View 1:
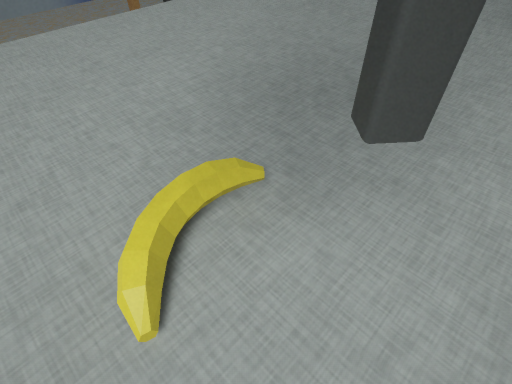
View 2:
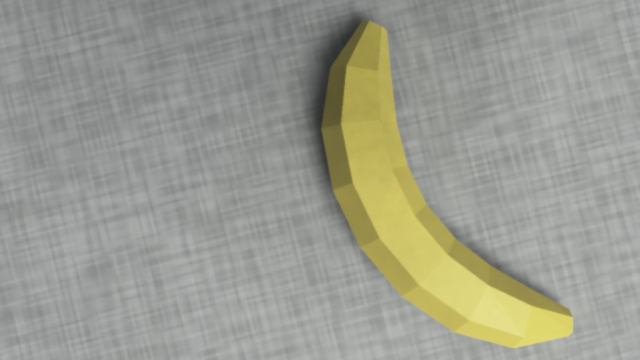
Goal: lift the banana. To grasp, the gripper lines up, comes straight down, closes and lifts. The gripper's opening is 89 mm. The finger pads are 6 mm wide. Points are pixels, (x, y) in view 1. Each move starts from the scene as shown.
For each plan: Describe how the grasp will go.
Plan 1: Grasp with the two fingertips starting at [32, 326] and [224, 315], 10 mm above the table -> It slips out of the fingers as they lift.
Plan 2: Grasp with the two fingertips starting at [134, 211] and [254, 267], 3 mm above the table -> It's held firmly, and lifts cleanly.
